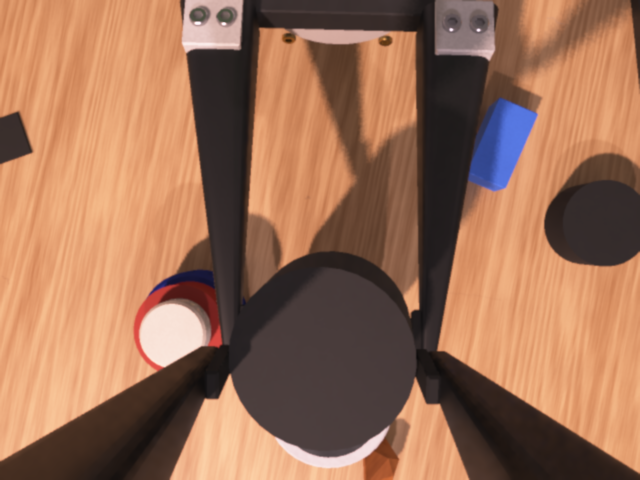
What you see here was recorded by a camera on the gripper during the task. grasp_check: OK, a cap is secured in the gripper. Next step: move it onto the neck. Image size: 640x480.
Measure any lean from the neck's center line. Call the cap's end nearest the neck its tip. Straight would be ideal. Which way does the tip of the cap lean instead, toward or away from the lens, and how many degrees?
Toward the lens, 3°
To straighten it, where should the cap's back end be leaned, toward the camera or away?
It should be leaned toward the camera.
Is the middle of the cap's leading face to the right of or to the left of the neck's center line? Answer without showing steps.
Right
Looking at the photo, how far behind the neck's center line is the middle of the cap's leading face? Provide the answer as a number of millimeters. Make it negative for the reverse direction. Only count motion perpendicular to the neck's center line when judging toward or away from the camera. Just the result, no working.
-18.0
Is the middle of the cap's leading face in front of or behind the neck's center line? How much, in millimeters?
In front, 18.0 mm
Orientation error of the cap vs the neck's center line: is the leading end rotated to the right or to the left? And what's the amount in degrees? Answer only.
Right, 5 degrees
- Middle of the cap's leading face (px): (331, 329)
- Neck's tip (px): (329, 406)
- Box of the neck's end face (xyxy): [268, 346, 390, 466]
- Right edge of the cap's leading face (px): (411, 330)
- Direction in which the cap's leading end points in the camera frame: [0.10, -0.11, 0.99]
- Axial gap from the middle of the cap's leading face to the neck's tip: 1.9 mm
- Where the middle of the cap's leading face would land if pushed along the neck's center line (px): (331, 327)
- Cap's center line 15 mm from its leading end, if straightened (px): (331, 345)
